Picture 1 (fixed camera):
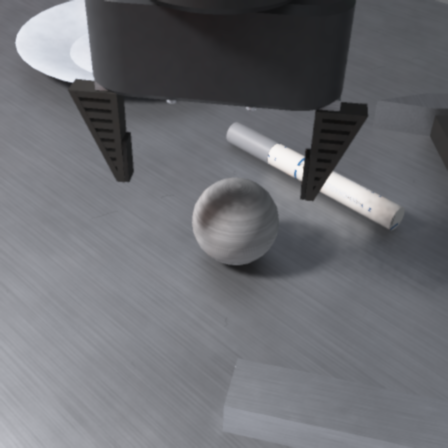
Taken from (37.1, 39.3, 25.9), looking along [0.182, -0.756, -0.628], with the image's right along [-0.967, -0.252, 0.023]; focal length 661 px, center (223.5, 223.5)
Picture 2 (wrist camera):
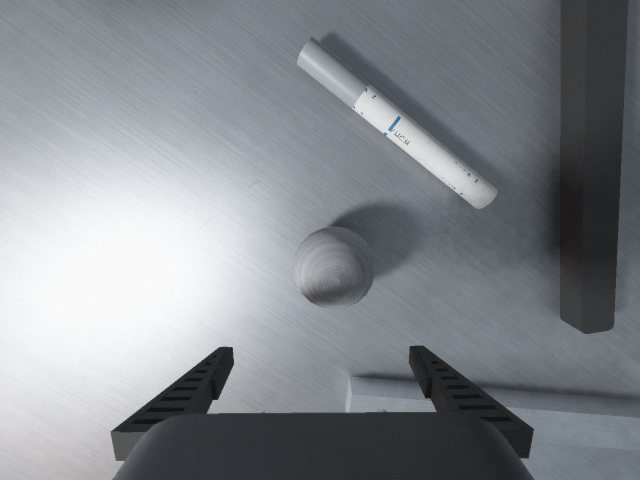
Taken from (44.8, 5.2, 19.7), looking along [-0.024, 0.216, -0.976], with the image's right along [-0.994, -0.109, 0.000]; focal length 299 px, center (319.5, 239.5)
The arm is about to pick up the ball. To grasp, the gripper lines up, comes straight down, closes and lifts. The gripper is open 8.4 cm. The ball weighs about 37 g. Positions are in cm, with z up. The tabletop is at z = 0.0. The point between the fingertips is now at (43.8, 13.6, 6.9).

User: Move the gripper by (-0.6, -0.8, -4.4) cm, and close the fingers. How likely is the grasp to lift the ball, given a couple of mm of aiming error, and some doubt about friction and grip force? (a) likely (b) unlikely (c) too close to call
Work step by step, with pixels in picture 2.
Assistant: Open fingertips: (264, 303) and (400, 302)
Their height above the table: 2.5 cm
Way in: clear.
The fingers overlap it by 1.6 cm from their tips.
They only catch its edge, so the first finger pushes it aside.
Answer: b

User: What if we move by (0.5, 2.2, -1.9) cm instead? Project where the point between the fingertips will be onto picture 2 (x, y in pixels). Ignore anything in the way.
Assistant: (308, 369)

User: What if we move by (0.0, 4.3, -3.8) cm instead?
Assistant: (313, 379)

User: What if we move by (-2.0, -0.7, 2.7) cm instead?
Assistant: (376, 386)

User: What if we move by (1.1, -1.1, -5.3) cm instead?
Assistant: (305, 289)
